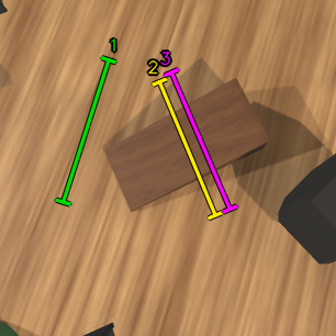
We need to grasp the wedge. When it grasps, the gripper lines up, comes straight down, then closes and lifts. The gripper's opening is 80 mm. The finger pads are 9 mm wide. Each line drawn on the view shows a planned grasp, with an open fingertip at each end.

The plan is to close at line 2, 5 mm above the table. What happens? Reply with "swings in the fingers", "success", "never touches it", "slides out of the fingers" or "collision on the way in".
success
